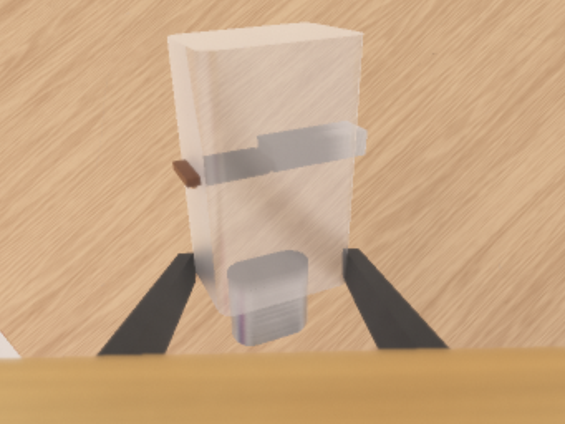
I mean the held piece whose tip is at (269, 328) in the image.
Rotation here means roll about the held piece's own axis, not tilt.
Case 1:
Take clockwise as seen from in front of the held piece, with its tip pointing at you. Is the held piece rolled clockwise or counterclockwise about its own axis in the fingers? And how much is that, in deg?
23 degrees clockwise
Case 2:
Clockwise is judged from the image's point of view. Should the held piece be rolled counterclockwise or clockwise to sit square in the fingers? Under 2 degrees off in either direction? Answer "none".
clockwise
